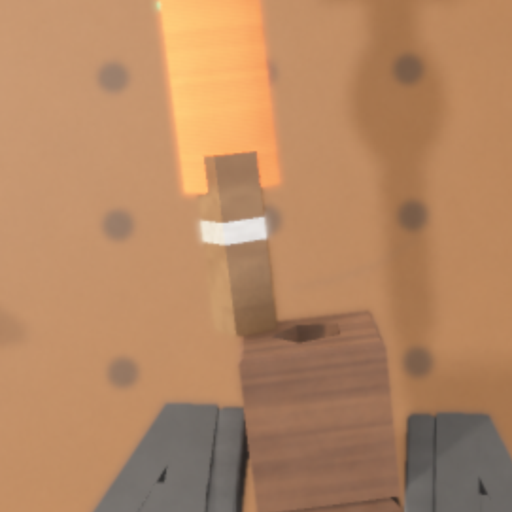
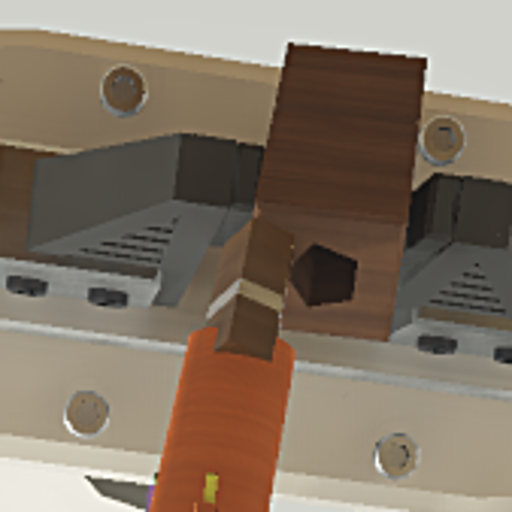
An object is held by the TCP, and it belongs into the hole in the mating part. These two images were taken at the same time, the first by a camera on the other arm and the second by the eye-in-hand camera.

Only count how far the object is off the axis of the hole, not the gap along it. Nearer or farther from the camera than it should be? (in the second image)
nearer
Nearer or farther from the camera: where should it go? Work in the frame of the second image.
farther
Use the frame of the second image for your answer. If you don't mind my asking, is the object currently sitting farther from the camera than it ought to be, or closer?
closer
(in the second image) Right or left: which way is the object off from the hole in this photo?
It's off to the left.
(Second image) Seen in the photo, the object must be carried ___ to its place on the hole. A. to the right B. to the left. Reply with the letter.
A
